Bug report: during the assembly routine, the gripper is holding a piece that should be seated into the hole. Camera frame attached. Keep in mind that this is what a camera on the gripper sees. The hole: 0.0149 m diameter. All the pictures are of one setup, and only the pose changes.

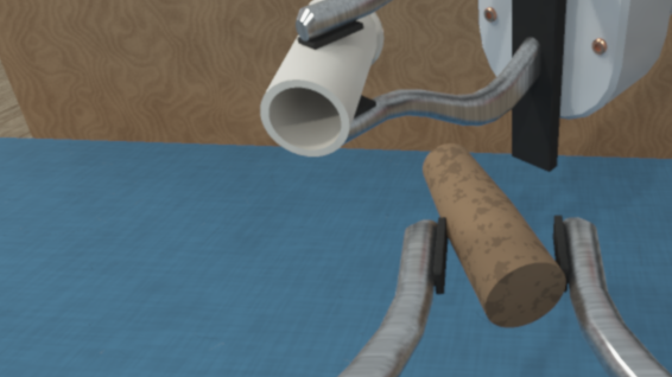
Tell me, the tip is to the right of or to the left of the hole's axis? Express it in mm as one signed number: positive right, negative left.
31

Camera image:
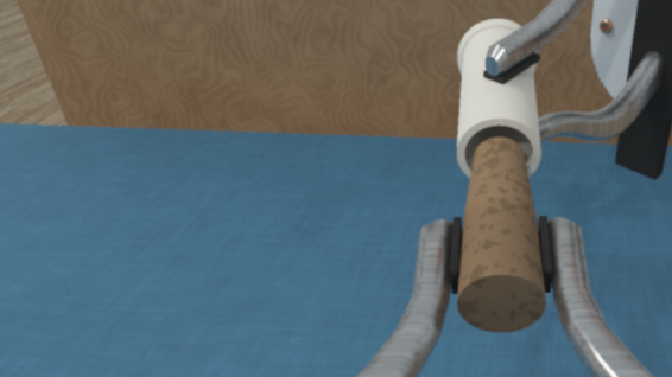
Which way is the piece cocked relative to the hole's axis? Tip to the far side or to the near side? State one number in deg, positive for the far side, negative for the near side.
0
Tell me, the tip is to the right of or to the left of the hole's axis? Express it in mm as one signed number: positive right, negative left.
0
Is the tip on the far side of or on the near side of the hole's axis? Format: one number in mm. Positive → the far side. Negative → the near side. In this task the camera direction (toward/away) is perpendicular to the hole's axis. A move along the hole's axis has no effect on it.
0

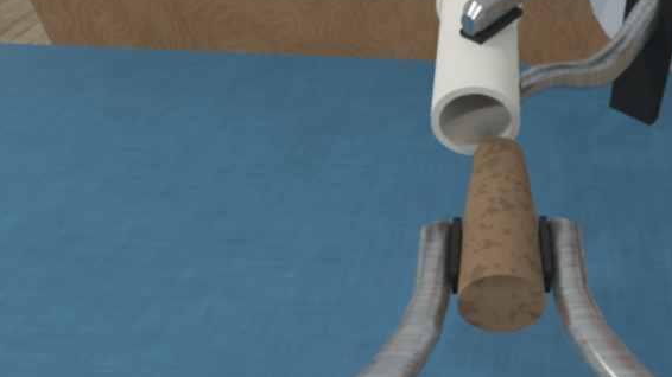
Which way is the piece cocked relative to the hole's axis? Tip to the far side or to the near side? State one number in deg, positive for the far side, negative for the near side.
8
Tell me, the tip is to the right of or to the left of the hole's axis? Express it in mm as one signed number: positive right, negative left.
5
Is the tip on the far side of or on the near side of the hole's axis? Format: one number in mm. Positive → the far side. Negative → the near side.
9

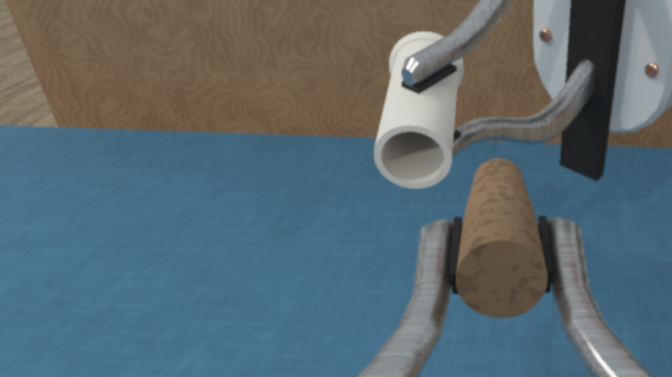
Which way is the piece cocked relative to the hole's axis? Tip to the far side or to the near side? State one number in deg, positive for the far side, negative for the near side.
15
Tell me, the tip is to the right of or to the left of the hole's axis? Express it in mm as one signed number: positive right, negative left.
20
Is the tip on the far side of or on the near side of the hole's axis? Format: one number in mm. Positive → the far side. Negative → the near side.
-4

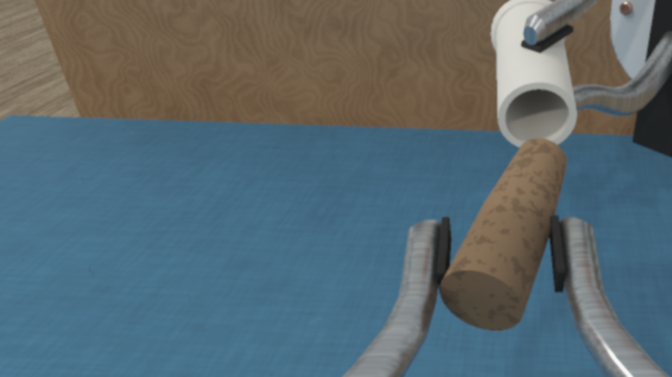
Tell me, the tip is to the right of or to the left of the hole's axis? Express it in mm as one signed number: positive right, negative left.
0
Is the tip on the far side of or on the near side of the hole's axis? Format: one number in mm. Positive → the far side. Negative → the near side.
0

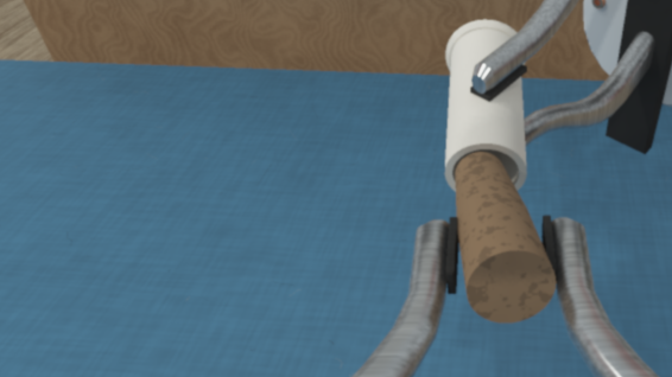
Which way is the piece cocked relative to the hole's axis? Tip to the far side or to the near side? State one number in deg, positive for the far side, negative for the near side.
19
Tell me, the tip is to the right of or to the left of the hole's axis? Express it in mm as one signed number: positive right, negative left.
-1
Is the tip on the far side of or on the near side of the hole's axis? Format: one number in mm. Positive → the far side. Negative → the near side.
-2

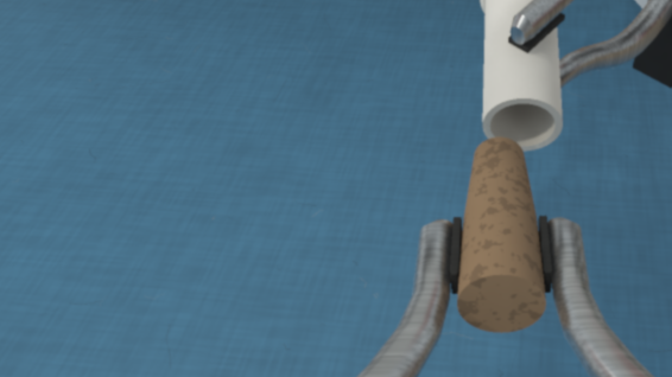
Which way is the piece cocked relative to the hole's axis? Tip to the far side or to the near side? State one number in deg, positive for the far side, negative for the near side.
16
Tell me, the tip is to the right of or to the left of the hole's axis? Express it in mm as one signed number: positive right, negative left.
-5
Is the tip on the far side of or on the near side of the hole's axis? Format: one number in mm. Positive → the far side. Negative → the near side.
-3

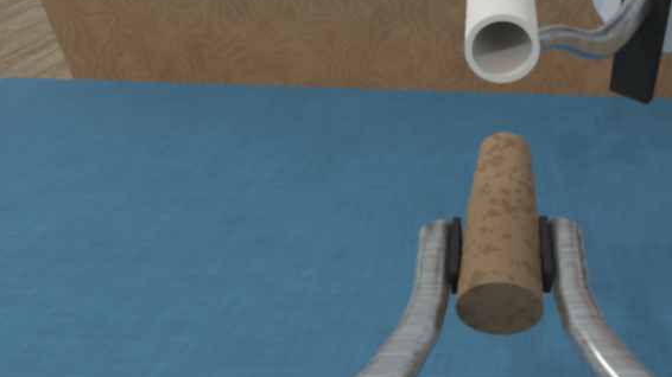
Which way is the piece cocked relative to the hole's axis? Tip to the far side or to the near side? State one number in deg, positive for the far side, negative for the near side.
-1
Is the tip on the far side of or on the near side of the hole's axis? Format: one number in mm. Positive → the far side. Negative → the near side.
5
